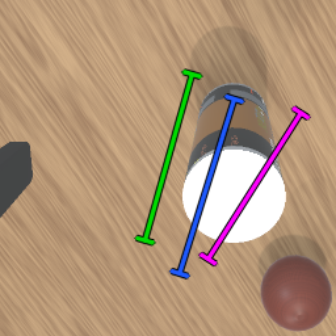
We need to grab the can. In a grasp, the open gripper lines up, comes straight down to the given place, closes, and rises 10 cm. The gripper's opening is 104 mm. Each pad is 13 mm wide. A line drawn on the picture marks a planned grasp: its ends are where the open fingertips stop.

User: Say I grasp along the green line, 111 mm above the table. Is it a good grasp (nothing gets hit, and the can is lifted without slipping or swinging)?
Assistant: No.
